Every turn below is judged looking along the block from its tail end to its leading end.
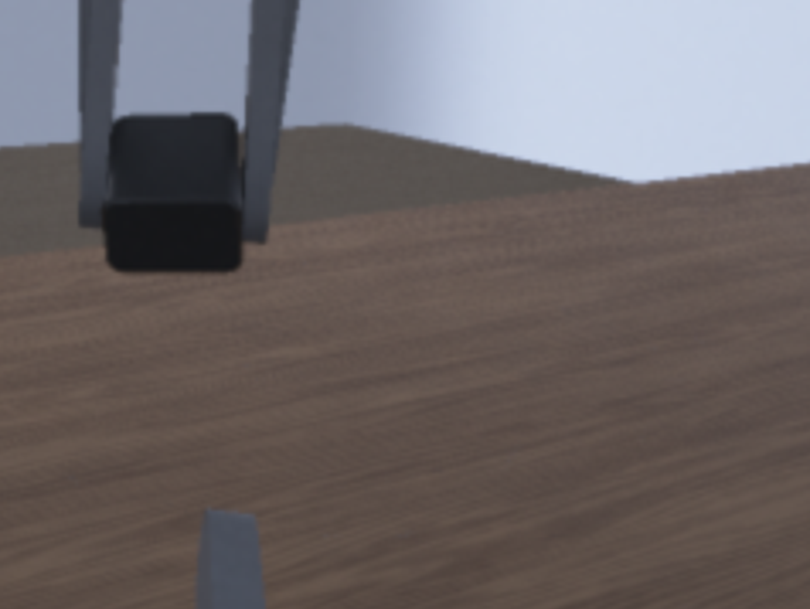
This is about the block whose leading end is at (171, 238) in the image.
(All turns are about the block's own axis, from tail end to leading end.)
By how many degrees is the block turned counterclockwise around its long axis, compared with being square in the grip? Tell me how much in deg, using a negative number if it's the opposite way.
-7

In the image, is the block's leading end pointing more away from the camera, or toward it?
toward
